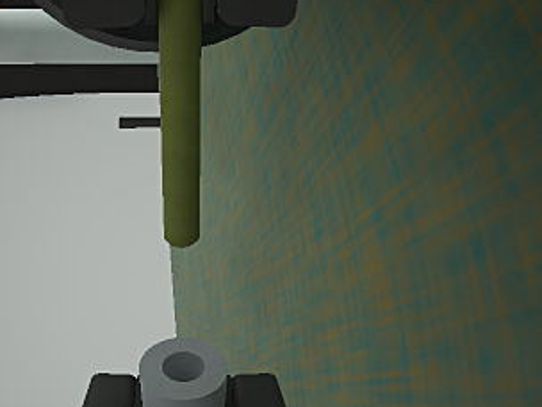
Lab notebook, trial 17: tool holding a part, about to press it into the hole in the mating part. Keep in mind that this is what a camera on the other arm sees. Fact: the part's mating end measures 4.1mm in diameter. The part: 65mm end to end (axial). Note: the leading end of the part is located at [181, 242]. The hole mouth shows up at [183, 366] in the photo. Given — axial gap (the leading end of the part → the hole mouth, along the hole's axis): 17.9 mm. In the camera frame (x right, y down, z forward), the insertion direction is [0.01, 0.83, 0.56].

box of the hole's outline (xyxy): [162, 351, 204, 381]
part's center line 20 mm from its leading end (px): [180, 66]
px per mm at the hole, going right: 7.4
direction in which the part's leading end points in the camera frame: [0.01, 0.83, 0.56]
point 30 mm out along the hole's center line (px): [181, 147]
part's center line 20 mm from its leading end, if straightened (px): [180, 66]
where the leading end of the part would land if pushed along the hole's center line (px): [182, 354]
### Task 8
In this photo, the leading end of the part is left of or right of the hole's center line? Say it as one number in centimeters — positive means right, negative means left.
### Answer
-0.01
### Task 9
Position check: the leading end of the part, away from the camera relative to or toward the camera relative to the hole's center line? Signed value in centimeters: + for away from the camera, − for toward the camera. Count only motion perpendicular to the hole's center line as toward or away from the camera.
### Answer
0.23
